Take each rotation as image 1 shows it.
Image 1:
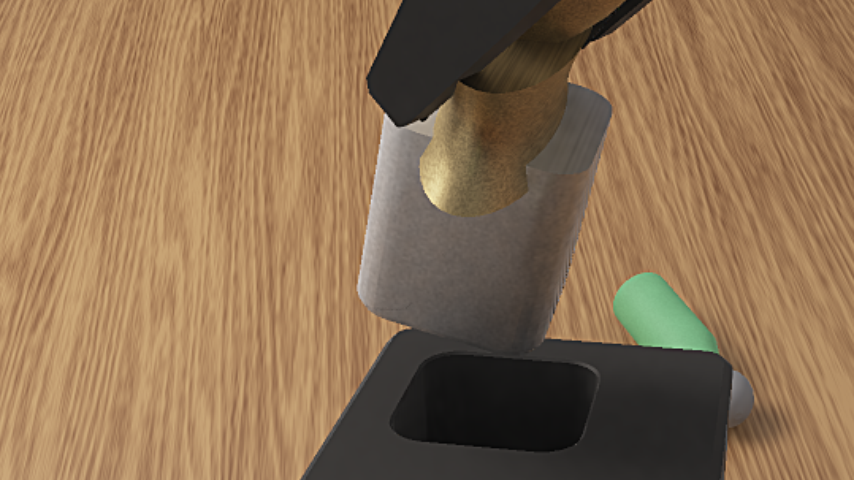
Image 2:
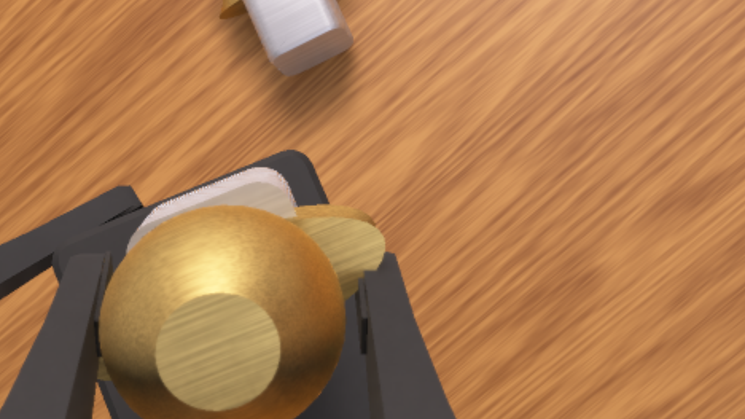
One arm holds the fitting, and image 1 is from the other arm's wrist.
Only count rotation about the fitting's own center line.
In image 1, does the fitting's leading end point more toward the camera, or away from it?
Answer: Away
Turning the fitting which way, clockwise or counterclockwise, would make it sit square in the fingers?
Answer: Clockwise
